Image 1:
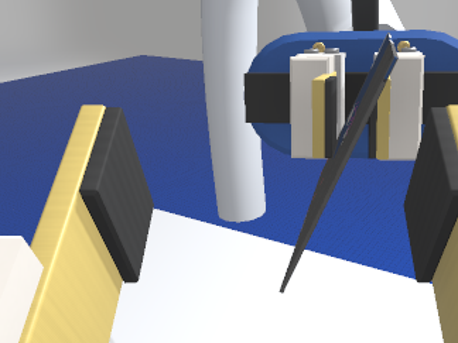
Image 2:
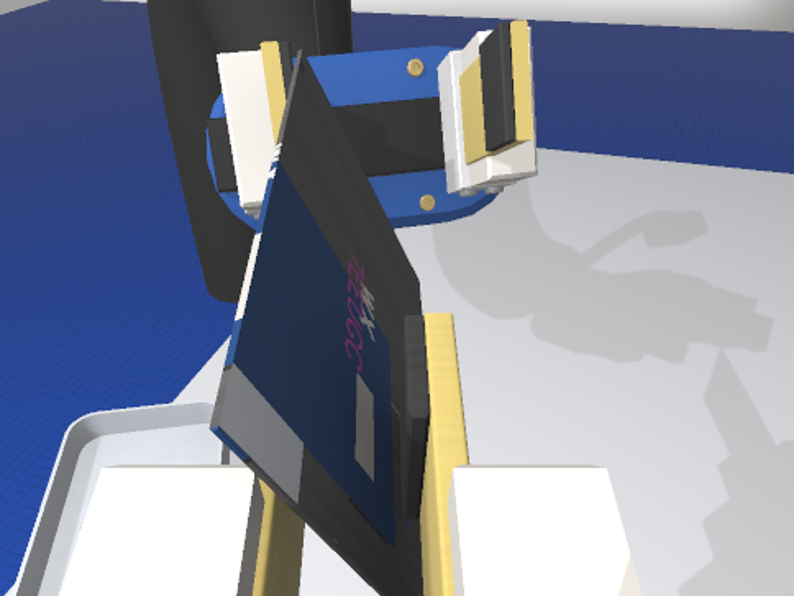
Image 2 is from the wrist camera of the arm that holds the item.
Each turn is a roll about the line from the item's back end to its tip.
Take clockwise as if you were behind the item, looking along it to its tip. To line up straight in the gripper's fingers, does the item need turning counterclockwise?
No

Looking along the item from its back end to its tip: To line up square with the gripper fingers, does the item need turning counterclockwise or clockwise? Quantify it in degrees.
Clockwise, 25°

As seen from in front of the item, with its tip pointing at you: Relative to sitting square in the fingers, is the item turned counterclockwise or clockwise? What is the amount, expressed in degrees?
Clockwise, 25°
